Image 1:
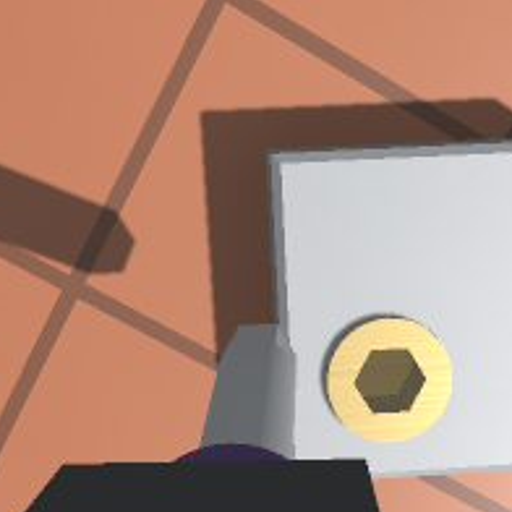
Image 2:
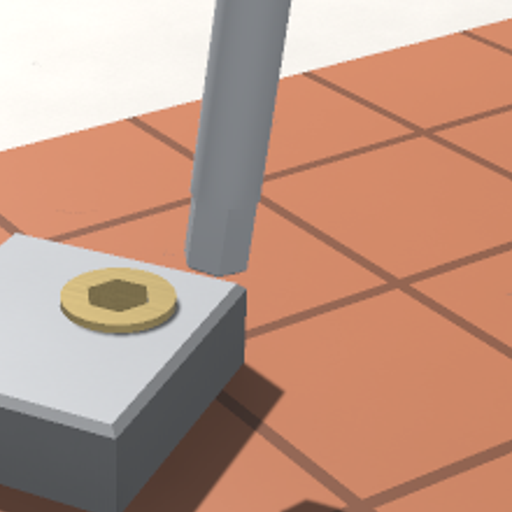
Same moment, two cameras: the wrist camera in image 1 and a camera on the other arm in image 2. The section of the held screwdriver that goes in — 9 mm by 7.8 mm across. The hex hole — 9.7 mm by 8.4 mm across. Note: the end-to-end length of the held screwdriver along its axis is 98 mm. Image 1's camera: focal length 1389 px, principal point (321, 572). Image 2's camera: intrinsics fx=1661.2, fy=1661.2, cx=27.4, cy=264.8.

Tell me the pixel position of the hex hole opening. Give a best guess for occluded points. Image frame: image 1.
(390, 381)
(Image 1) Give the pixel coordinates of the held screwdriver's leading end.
(259, 355)
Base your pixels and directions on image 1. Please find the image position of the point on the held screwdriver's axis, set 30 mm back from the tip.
(249, 430)
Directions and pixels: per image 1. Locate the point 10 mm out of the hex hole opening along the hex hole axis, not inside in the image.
(401, 397)
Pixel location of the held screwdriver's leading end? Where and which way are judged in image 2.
(214, 263)
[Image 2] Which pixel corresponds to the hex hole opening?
(118, 295)
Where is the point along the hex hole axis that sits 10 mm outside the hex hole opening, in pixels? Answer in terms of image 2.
(117, 232)
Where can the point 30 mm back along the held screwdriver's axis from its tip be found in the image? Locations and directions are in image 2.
(246, 45)
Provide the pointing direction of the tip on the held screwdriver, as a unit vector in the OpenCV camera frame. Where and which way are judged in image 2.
[-0.08, 0.88, 0.46]
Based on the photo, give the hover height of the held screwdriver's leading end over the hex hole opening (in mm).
12.4 mm
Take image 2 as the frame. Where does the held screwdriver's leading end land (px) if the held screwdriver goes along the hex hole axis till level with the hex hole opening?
(212, 345)
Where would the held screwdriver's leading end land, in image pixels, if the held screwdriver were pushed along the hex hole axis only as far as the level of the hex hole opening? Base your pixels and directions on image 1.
(254, 338)
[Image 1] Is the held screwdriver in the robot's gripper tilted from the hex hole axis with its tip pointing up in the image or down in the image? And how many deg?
up, 4°
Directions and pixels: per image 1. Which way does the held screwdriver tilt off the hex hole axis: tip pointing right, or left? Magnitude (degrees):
right, 5°
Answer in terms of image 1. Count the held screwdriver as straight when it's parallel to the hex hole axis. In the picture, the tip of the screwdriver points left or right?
right
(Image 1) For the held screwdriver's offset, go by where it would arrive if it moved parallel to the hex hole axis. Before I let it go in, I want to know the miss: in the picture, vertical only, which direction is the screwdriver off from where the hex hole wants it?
Up
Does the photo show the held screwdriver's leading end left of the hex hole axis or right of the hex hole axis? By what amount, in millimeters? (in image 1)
left, 17.6 mm
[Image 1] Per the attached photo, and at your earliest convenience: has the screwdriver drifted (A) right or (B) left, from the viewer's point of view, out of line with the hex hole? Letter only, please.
B
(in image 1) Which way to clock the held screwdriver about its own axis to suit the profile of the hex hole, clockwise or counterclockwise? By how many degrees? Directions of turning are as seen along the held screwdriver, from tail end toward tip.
counterclockwise, 1°
